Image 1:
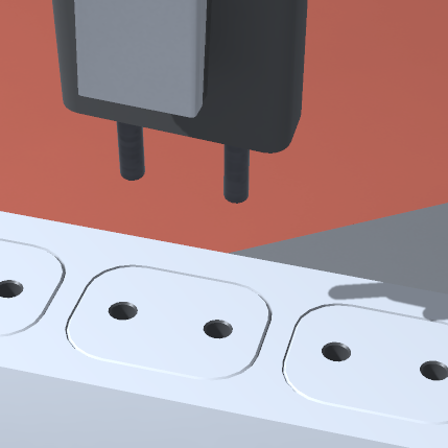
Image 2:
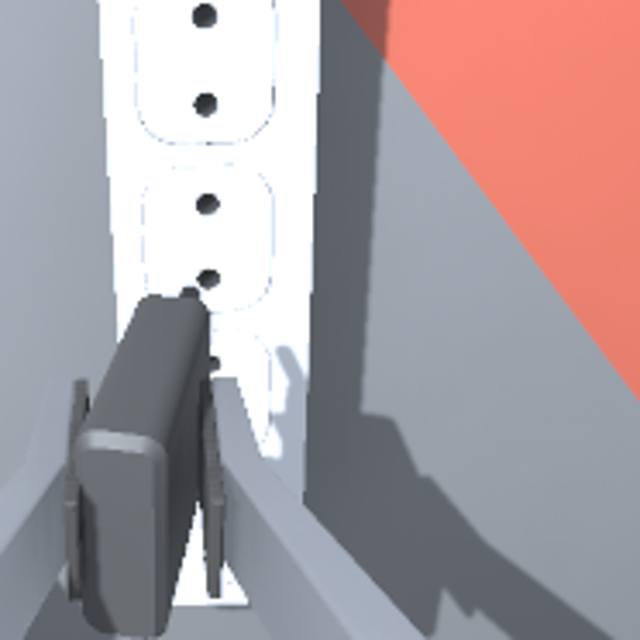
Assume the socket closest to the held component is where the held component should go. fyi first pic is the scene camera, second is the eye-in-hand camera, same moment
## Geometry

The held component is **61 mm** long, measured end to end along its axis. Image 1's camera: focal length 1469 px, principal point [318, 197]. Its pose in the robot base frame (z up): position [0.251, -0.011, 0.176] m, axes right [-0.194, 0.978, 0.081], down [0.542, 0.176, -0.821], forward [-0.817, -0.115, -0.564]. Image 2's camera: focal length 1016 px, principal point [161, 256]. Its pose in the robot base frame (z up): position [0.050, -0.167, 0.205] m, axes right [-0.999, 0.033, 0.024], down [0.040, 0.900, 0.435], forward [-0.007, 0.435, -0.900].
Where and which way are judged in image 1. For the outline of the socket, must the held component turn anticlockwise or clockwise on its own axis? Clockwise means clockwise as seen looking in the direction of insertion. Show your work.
Across its tip, its midline runs from [121, 171] to [247, 198]
Matched to the socket, that would run from [120, 172] to [248, 197]
So it's rolled about 2° clockwise
Final answer: Anticlockwise
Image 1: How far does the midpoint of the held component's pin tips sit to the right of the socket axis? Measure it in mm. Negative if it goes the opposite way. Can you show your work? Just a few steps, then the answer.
Tip at [184, 184], socket at [170, 319]
Gap along the axis ≈ 36.0 mm
Pushed straight in, it lands at [178, 341]
Its miss has a component of 9.0 px to the right
Scale that way ≈ 5.25 px/mm
Offset = 9.0 / 5.25 = 1.7 mm
Final answer: +1.7
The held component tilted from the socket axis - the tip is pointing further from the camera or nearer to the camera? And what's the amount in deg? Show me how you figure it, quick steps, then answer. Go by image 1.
If it were straight, the held component would be seen about 56° from end-on
It's seen about 43° from end-on
Its rear end leans 56 - 43 = 13° nearer to the camera, so its tip points further from the camera
Final answer: 13° further
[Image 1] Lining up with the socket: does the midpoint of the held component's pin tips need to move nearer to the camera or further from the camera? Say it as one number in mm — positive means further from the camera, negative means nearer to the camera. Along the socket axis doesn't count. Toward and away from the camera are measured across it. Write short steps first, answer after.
Image 1: tip at [184, 184], socket at [170, 319]
Image 2: tip at [191, 335], socket at [208, 242]
Let g be the gap along the axis, d the offset away from image 1's camera, and s the offset to the right in image 1
s ≈ 1.7 mm
In image 1 it looks 23.7 mm out along the axis: 0.77 g + 0.64 d = 23.7
In image 2 it looks -6.2 mm across the axis (right is positive): 0.99 d + 0.13 s = -6.2
Solving: g = 36.2 mm, d = -6.5 mm
Final answer: +6.5
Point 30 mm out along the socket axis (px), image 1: [174, 192]
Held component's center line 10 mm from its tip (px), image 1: [183, 144]
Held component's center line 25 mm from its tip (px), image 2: [167, 407]
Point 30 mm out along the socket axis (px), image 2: [217, 305]
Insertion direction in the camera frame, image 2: [-0.02, -0.43, 0.90]
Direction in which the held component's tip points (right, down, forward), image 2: [0.20, -0.44, 0.87]
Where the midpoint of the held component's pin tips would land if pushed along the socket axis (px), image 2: [183, 256]
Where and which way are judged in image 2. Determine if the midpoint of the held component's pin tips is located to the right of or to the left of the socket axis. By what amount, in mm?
6.1 mm left
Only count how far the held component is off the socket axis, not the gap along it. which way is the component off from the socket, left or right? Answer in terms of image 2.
left
